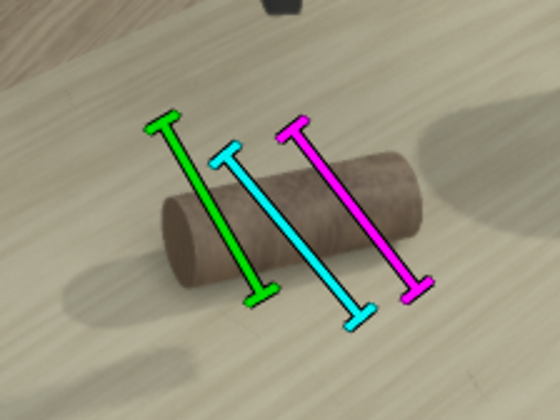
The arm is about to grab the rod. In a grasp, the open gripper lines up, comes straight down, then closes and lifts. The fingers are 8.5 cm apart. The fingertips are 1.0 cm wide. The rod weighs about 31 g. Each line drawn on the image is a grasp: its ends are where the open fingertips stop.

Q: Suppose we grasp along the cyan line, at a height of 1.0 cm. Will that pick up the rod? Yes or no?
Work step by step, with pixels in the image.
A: Open fingertips: [225, 154] and [360, 317]
Way in: clear.
The fingers overlap it by 1.9 cm from their tips.
Width at the pads: 2.9 cm
Once gripped, the pads press on it about 5° from head-on.
Weight: about 31 g
Center of mass: [291, 217], 0.1 cm horizontally from the middle of where it's gripped
The pads can hold that.
Answer: Yes
